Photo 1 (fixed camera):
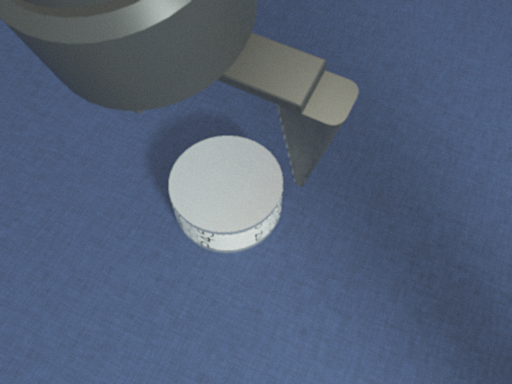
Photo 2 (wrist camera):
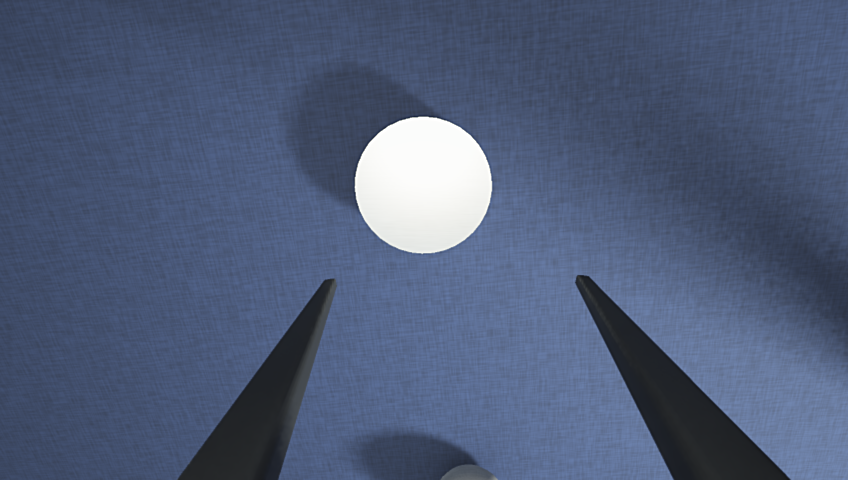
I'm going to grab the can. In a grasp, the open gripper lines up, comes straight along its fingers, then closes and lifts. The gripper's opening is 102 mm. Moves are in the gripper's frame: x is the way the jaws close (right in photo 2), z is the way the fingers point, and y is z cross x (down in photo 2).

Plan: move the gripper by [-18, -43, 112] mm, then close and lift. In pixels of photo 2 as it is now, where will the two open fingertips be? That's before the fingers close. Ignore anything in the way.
[333, 115] and [498, 111]

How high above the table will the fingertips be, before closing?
23 mm

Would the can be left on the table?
Yes
